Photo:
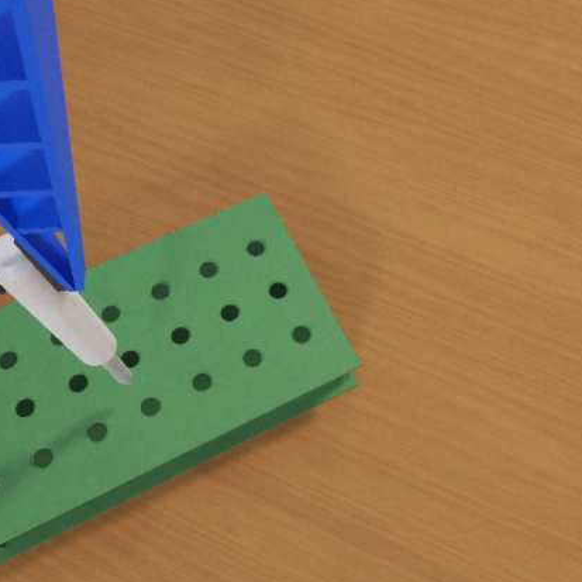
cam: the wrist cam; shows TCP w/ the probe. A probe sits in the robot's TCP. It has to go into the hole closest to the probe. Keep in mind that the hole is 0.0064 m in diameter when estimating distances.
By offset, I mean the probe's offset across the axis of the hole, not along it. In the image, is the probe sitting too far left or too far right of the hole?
Left

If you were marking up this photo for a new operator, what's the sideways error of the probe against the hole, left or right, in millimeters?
Left, 3.8 mm

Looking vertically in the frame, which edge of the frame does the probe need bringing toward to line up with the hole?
The bottom edge

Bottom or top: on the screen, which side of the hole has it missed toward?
top

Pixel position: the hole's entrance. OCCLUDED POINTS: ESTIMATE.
[149, 405]

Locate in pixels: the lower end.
[131, 383]

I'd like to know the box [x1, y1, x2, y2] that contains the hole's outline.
[139, 396, 159, 415]

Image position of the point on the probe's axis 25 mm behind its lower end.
[107, 358]

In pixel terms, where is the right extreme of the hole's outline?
[159, 405]

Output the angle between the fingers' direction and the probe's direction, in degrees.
0.0

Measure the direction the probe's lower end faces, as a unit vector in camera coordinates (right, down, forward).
[0.00, 0.36, 0.93]

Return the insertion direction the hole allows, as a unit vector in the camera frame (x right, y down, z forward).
[0.01, 0.36, 0.93]

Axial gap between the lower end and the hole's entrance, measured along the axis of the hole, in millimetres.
10.3 mm

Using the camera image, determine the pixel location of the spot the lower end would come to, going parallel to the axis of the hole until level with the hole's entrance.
[139, 392]

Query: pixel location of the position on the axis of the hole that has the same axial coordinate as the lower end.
[141, 397]
